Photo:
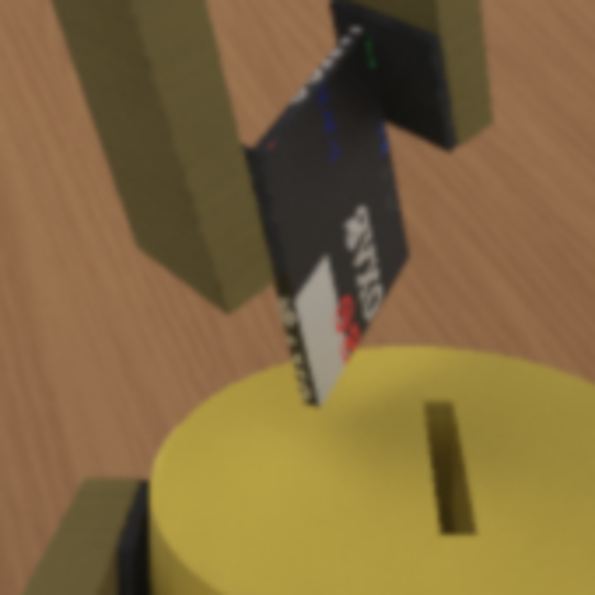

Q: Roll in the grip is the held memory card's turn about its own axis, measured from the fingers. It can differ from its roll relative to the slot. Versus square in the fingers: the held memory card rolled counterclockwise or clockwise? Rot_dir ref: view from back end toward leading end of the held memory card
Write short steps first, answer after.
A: Across its leading end, its midline runs from (351, 325) to (368, 328)
Square in the fingers, that would run from (354, 322) to (366, 331)
So it's rolled about 22° counterclockwise
So: Counterclockwise
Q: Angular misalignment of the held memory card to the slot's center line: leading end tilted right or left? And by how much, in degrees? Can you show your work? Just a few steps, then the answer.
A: Leading end at (360, 326)
30 mm back along its center line: (313, 104)
If it were straight, that would be at (360, 63)
The difference has a component of 42.2 px left
At about 9.41 px/mm, that's 42.2 / 9.41 = 4.5 mm
Its back end leans asin(4.5 / 30) = 9° that way, so its leading end points right
So: Right, 9 deg
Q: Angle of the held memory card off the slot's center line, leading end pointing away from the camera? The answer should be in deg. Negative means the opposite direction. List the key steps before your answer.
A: If it were straight, the held memory card would be seen about 67° from end-on
It's seen about 48° from end-on
Its back end leans 67 - 48 = 19° closer to the camera, so its leading end points farther from the camera
So: 19
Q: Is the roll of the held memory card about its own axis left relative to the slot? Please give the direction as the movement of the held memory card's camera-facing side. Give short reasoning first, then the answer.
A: Across its leading end, its midline runs from (351, 325) to (368, 328)
Matched to the slot, that would run from (351, 328) to (369, 325)
So it's rolled about 28° left
So: Yes
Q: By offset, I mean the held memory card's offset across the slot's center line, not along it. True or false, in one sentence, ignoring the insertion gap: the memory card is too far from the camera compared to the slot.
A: True, it is too far from the camera.
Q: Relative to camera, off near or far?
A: Far
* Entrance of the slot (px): (447, 461)
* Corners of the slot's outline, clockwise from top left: (422, 401), (453, 401), (477, 535), (440, 535)
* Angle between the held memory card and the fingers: 0 deg
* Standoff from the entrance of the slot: 6.8 mm
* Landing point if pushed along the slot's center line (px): (360, 385)
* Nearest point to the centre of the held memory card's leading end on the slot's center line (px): (447, 396)
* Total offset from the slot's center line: 18.5 mm
